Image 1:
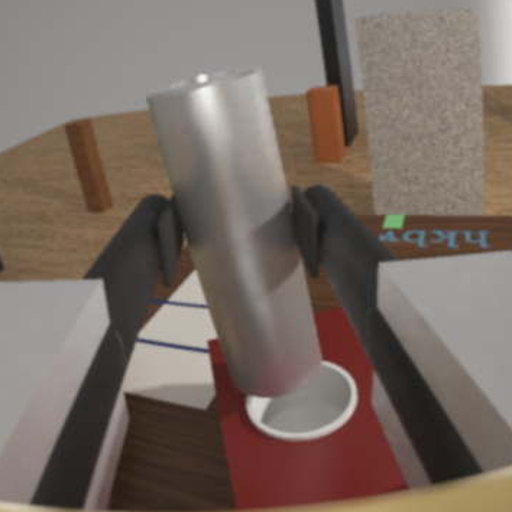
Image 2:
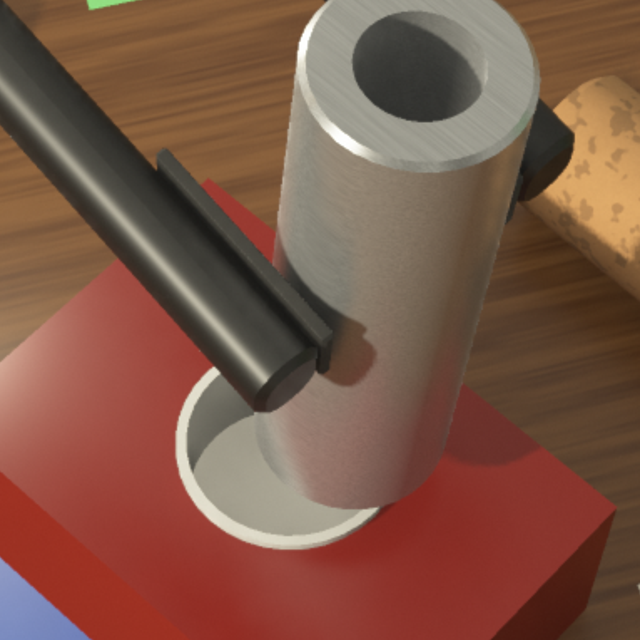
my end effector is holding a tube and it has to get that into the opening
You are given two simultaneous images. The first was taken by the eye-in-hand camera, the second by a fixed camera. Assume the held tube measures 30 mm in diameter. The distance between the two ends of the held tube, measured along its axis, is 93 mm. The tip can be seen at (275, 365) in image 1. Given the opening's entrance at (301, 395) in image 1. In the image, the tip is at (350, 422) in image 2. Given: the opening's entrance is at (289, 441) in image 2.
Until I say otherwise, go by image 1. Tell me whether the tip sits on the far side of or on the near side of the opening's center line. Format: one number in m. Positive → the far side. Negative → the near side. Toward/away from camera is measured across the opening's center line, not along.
+0.0069

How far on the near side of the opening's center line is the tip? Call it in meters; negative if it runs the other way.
-0.0069

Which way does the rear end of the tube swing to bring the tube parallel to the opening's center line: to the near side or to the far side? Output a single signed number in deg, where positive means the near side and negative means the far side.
+1

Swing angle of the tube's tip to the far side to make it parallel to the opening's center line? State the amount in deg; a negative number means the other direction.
+1

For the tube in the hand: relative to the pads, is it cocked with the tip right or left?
Right

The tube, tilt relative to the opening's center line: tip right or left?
Right

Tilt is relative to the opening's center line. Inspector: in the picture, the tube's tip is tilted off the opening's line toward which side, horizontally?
Right
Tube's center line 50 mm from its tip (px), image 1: (239, 229)
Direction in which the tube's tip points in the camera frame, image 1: [0.20, 0.91, 0.37]
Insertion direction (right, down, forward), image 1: [0.15, 0.91, 0.39]
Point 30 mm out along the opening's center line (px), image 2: (293, 348)
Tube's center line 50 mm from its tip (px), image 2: (383, 250)
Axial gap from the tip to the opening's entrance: 0.0088 m
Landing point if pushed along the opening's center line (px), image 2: (348, 448)
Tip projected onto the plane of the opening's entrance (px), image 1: (279, 385)
